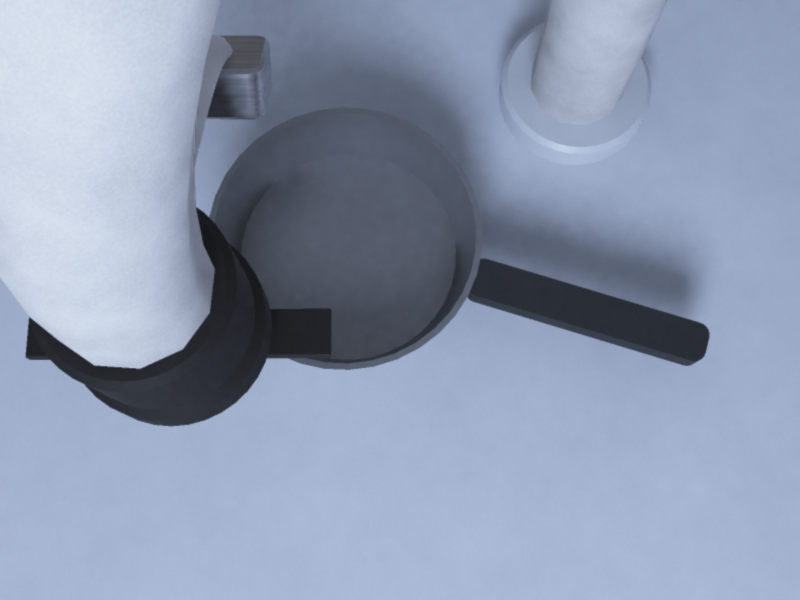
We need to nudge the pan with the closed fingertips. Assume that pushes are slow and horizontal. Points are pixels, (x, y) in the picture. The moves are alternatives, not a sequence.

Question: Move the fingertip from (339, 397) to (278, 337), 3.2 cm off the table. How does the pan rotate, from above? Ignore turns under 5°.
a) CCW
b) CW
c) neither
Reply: b

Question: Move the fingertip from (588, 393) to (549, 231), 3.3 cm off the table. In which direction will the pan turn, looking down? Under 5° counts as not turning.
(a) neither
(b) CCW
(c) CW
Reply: b

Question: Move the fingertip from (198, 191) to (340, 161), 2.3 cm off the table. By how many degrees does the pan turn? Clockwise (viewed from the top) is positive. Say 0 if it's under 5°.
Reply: 33

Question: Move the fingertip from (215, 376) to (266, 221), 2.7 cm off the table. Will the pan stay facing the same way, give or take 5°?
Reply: No

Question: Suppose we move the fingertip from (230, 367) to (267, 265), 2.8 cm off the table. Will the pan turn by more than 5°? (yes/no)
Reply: yes

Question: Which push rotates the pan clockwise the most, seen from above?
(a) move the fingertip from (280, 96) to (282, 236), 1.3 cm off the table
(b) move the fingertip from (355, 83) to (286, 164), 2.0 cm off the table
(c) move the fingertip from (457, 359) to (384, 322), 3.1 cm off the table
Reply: (c)
